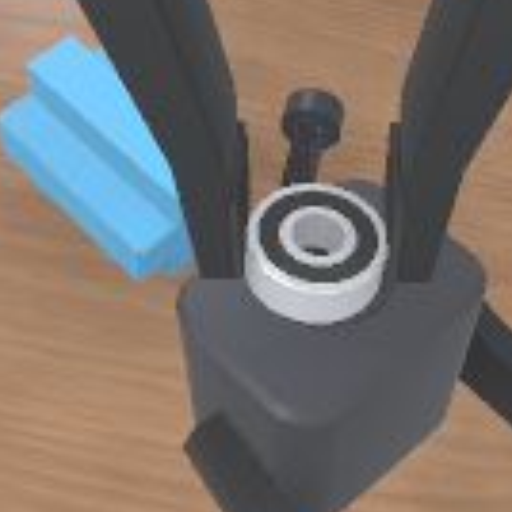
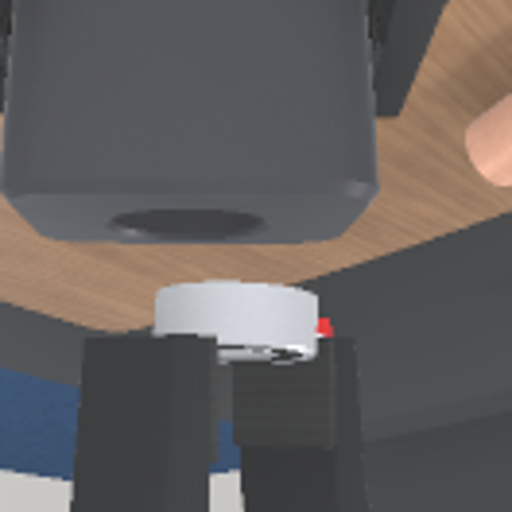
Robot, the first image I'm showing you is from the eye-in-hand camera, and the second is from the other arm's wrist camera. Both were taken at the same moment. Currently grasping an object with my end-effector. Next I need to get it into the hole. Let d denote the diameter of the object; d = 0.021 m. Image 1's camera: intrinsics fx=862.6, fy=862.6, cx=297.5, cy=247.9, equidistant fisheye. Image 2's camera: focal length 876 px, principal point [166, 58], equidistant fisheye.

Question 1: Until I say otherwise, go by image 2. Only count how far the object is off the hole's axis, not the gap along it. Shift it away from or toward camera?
Away

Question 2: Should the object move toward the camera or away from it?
away

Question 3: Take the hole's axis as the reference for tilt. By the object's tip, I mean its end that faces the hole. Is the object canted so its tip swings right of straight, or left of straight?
Right

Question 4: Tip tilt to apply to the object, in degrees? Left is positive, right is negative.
+3°

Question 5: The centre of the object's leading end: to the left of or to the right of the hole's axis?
Right

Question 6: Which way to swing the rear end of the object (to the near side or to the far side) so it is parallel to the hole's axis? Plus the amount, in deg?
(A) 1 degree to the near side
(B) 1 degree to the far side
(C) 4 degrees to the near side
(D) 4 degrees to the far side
D

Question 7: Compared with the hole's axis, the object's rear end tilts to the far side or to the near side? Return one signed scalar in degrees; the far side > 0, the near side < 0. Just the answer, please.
-4
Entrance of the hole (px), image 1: [325, 274]
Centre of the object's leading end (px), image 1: [312, 266]
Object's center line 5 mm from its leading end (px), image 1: [316, 245]
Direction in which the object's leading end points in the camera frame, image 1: [-0.10, 0.63, 0.77]
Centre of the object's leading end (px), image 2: [236, 298]
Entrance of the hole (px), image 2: [188, 226]
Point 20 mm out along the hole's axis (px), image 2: [186, 372]
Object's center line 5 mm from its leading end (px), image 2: [235, 335]
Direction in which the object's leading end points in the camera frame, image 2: [0.06, -0.90, 0.44]
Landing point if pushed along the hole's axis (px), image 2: [236, 221]
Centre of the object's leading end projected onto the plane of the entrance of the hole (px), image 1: [310, 306]

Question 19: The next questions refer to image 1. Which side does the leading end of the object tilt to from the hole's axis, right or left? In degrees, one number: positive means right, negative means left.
-5

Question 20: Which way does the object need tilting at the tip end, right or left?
Right

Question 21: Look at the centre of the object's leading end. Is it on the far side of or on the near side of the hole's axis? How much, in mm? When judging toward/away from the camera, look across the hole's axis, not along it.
Near side, 6.9 mm
